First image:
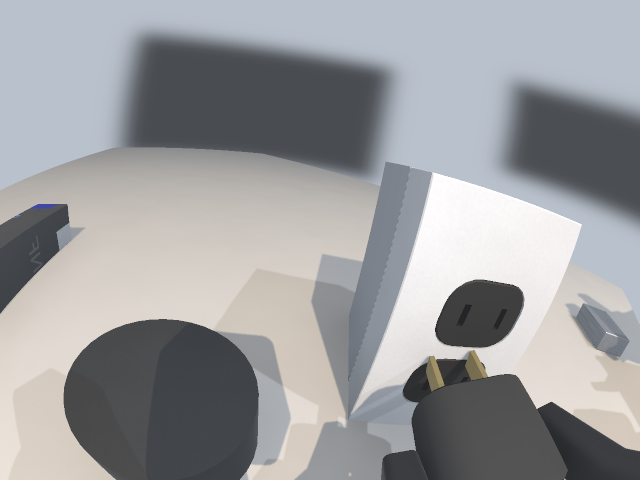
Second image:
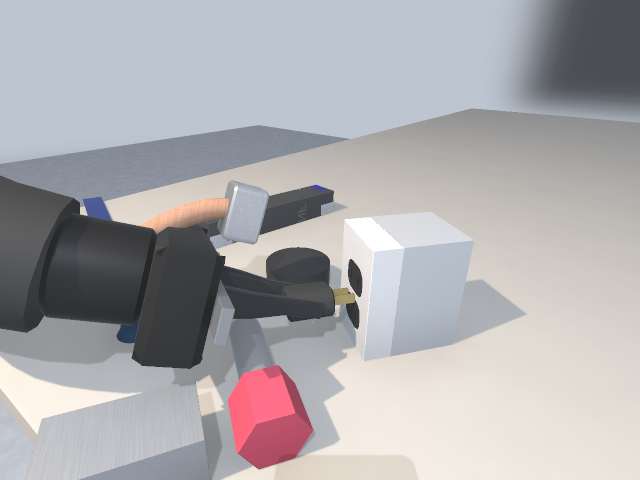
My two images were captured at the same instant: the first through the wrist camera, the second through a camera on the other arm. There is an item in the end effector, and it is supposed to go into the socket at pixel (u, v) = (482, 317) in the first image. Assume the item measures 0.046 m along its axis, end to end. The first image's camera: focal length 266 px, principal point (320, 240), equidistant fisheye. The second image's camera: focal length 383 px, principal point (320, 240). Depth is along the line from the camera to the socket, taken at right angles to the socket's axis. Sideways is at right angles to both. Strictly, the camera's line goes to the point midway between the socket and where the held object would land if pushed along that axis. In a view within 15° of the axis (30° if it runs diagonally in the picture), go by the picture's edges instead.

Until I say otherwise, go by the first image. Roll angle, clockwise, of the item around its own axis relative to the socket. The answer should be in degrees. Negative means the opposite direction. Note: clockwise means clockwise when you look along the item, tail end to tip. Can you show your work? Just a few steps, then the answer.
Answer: Across its tip, its midline runs from (427, 363) to (471, 357)
Matched to the socket, that would run from (428, 358) to (469, 361)
So it's rolled about 14° counterclockwise
Answer: -14
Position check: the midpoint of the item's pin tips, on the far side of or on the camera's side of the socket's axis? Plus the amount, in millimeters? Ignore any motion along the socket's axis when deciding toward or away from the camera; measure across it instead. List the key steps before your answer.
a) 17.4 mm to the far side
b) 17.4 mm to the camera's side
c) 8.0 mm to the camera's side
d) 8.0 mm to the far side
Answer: The first image: tip at (449, 360), socket at (482, 317)
The second image: tip at (351, 294), socket at (354, 277)
Let g be the gap along the axis, d the offset away from the first image's camera, and s the offset to the right in the first image
s ≈ -13.8 mm
In the first image it looks 4.5 mm out along the axis: 0.71 g + 0.7 d + 0.09 s = 4.5
In the second image it looks 4.0 mm out along the axis: 0.94 g - 0.09 d - 0.33 s = 4.0
Solving: g = 0.2 mm, d = 8.0 mm
Answer: d
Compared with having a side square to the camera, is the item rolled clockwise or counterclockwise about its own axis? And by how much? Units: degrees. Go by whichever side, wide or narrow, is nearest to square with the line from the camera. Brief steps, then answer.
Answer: Across its tip, its midline runs from (427, 363) to (471, 357)
Square to the camera, that would run from (427, 370) to (471, 349)
So it's rolled about 27° clockwise
Answer: Clockwise, 27°
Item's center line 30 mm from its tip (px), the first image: (482, 447)
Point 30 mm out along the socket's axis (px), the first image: (536, 400)
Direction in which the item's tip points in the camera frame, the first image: [0.10, -0.31, 0.94]
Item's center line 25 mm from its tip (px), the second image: (316, 299)
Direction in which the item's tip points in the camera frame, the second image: [0.96, -0.09, 0.26]
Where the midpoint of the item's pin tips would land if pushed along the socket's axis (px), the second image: (351, 294)
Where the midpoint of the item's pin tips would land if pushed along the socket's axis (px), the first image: (449, 360)
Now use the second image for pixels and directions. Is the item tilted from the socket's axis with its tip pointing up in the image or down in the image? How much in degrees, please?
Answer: 0°
